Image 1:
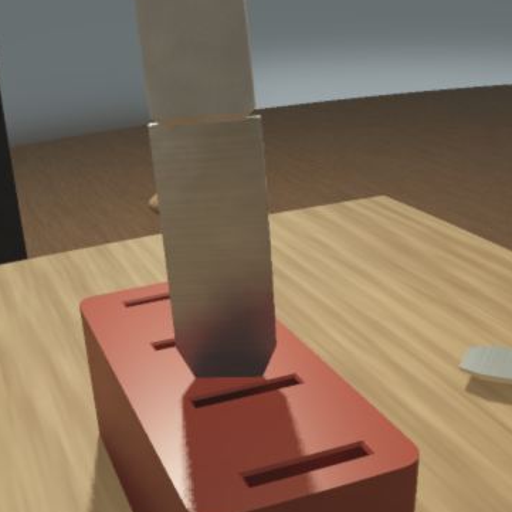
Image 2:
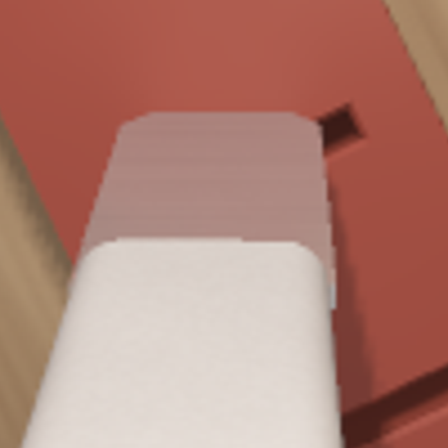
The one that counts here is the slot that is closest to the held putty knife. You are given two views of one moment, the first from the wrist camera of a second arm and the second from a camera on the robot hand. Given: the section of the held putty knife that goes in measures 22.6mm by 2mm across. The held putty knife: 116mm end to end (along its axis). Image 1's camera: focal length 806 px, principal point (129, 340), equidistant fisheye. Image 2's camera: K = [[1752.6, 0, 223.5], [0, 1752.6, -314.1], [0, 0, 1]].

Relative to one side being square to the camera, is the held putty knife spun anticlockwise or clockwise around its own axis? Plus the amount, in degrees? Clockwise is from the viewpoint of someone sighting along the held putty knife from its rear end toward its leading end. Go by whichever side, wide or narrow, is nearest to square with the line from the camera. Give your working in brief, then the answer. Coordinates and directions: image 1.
Across its leading end, its midline runs from (195, 376) to (262, 375)
Square to the camera, that would run from (195, 379) to (262, 373)
So it's rolled about 8° clockwise
Final answer: Clockwise, 8°
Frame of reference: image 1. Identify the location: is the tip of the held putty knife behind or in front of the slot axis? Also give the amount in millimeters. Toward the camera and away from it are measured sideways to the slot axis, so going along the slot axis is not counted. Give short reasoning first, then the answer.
Image 1: leading end at (229, 376), slot at (246, 390)
Image 2: leading end at (222, 115), slot at (261, 170)
Let g be the gap along the axis, d the offset away from image 1's camera, and s the offset to the right in image 1
s ≈ -3.7 mm
In image 1 it looks 3.5 mm out along the axis: 0.88 g + 0.47 d + 0.01 s = 3.5
In image 2 it looks -6.2 mm out along the axis: 0.24 g - 0.96 d - 0.13 s = -6.2
Solving: g = 0.3 mm, d = 7.0 mm
Final answer: Behind, 7.0 mm
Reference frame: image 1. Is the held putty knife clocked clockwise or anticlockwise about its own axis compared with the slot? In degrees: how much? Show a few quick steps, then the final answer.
Across its leading end, its midline runs from (195, 376) to (262, 375)
Matched to the slot, that would run from (196, 384) to (260, 368)
So it's rolled about 26° clockwise
Final answer: Clockwise, 26°
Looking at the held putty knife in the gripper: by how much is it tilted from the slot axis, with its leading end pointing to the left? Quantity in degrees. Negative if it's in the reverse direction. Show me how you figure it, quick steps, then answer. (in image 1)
Leading end at (229, 376)
50 mm back along its center line: (208, 161)
If it were straight, that would be at (210, 159)
The difference has a component of 2.5 px to the left
At about 4.88 px/mm, that's 2.5 / 4.88 = 0.5 mm
Its rear end leans asin(0.5 / 50) = 1° that way, so its leading end points to the right
Final answer: -1
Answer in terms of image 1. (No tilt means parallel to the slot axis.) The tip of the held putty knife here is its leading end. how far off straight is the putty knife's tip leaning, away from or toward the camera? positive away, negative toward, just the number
+2°
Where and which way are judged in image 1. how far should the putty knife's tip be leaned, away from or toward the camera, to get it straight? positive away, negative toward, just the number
-2°
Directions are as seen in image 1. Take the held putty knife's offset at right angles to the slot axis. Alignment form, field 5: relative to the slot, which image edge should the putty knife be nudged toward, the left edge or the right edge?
Right edge
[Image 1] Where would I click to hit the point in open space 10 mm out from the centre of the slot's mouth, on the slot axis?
(244, 349)
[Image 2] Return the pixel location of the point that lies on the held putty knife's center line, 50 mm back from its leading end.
(206, 260)
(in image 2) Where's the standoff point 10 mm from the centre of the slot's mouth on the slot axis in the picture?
(261, 193)
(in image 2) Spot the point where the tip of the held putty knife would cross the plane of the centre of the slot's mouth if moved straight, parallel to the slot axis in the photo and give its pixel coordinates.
(222, 114)
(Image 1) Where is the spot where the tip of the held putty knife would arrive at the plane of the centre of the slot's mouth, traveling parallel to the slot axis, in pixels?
(229, 377)
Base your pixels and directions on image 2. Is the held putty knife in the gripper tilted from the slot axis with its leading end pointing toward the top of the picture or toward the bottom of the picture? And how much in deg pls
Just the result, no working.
Up, 2°
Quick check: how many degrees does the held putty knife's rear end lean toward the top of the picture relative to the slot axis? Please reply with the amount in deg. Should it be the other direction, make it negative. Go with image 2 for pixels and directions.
-2
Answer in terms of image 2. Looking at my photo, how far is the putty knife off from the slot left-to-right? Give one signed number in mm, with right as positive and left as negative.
-4.6 mm
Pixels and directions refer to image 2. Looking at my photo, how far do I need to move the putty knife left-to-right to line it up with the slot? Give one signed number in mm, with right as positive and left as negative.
+4.6 mm
